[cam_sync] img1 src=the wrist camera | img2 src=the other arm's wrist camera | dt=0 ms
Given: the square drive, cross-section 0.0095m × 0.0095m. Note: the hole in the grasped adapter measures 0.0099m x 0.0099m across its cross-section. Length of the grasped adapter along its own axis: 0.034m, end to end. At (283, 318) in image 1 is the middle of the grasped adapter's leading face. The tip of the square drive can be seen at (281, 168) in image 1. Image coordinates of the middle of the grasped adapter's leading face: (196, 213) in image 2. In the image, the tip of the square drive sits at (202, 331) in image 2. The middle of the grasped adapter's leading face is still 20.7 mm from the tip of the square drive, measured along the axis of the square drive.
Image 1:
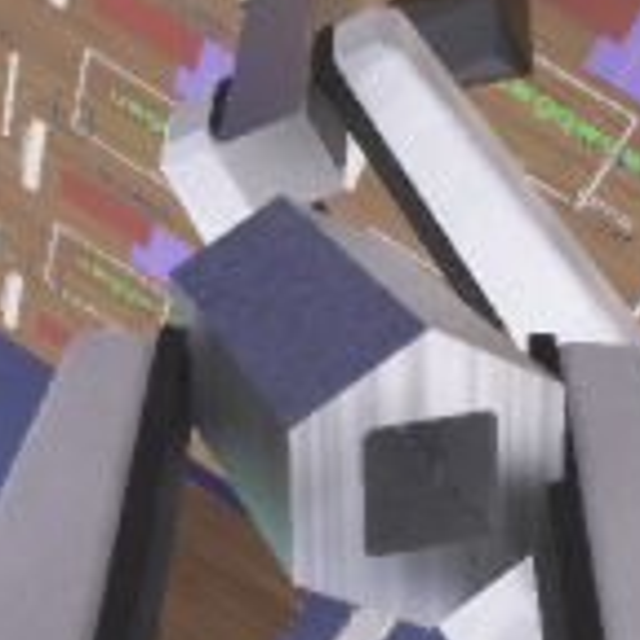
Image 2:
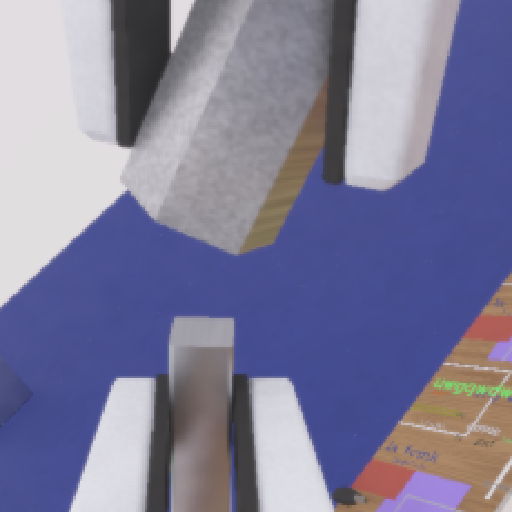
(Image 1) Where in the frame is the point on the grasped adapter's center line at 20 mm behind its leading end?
(360, 404)
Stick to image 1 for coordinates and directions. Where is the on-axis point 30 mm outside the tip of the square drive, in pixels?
(261, 341)
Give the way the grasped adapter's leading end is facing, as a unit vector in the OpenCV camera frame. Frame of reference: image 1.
[-0.35, -0.27, 0.90]
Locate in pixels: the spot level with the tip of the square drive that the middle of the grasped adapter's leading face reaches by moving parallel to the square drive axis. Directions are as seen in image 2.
(196, 344)
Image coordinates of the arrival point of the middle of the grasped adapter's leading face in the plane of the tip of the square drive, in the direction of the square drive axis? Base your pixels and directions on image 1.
(294, 203)
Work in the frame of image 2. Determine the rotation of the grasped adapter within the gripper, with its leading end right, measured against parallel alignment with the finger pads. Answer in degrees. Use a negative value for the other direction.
-20
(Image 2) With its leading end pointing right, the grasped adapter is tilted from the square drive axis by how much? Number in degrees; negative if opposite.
-24
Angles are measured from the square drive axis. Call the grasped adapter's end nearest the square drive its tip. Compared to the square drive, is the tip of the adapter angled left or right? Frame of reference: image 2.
Left.
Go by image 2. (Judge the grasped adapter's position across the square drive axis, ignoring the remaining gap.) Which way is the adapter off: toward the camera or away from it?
Toward the camera, 4.0 mm.
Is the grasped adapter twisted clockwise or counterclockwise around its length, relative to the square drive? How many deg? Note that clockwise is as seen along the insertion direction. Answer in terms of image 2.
Clockwise, 27 degrees
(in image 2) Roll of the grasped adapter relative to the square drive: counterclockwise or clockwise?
Clockwise
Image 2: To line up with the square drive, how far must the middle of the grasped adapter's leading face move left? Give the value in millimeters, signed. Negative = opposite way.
-0.9
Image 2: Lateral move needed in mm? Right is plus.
0.9 mm
